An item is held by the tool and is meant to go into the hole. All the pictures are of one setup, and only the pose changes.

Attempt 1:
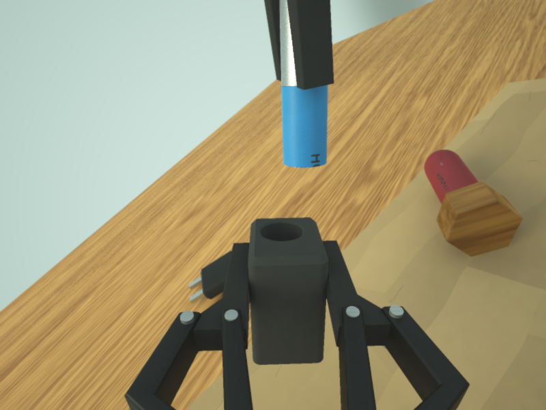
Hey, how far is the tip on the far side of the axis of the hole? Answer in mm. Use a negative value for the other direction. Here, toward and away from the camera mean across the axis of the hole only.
4.3
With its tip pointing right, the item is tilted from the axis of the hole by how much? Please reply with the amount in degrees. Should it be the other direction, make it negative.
1.2

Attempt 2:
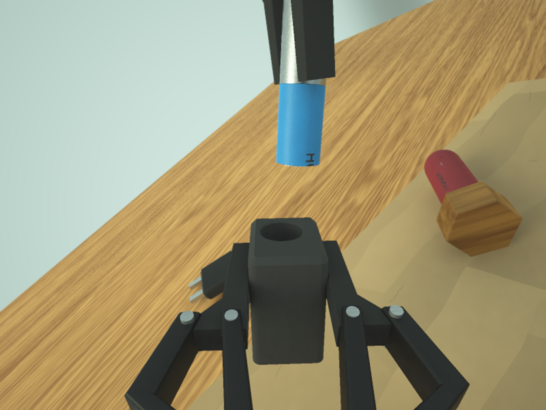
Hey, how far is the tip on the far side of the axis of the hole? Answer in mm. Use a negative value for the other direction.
3.4
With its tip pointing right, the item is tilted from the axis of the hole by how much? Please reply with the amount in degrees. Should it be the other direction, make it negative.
-3.0

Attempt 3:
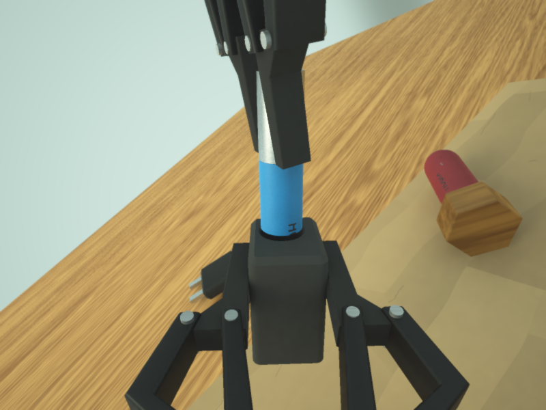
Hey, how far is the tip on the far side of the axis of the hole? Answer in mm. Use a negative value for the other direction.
0.0
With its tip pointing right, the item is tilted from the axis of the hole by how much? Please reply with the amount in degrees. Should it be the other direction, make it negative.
0.0

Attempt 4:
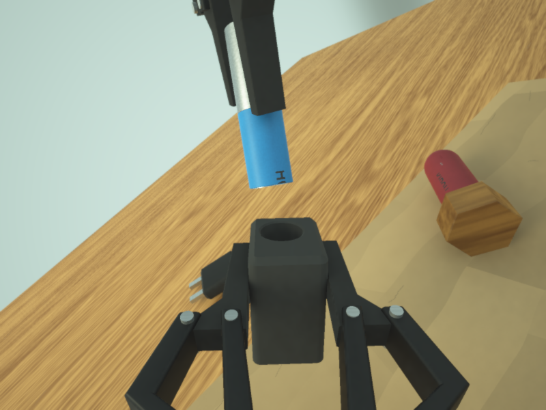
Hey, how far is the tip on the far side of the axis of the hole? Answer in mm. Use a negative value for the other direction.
-1.9
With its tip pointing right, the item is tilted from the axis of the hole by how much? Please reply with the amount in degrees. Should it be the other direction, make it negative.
8.3

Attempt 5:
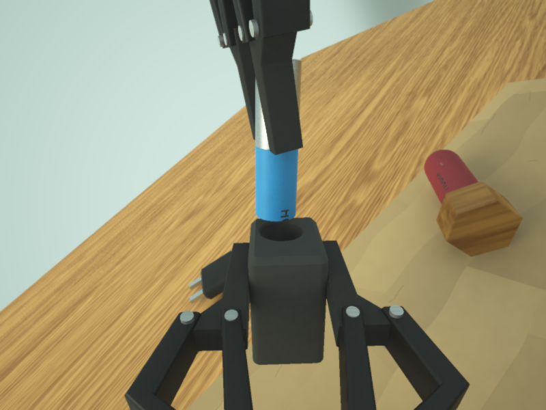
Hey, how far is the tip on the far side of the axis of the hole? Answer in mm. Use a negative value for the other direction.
6.1
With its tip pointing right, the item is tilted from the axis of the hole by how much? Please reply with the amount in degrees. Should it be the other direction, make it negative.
-1.7

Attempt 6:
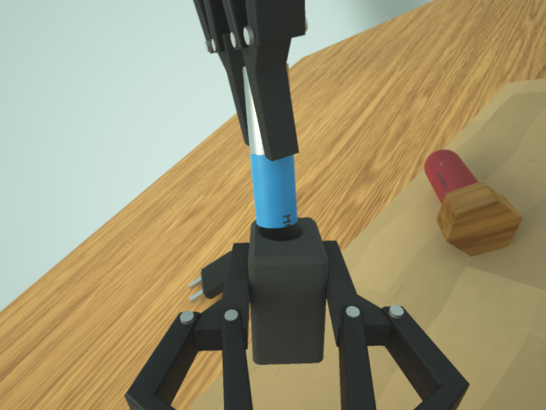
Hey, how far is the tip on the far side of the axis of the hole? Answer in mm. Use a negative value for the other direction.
1.1
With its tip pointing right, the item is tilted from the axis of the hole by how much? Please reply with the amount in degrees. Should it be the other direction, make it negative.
3.4

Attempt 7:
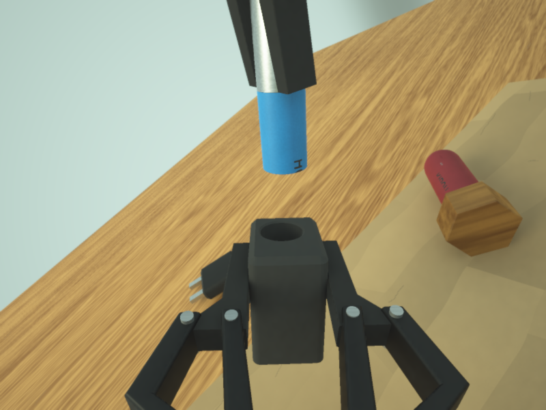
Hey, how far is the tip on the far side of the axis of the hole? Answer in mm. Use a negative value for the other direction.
0.6
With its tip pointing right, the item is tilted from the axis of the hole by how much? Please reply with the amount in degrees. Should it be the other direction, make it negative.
2.7

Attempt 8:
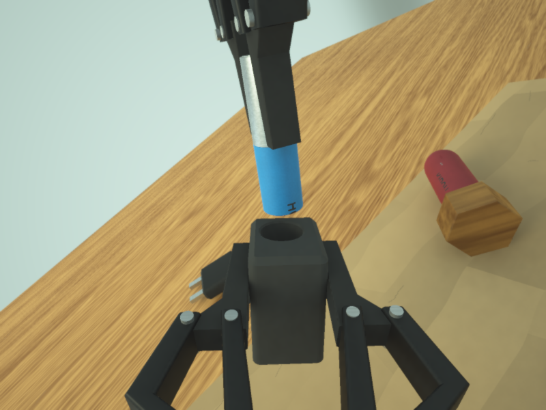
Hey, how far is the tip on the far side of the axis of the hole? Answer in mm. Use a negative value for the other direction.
7.9
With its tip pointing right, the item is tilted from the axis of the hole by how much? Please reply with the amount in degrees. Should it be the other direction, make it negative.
6.4
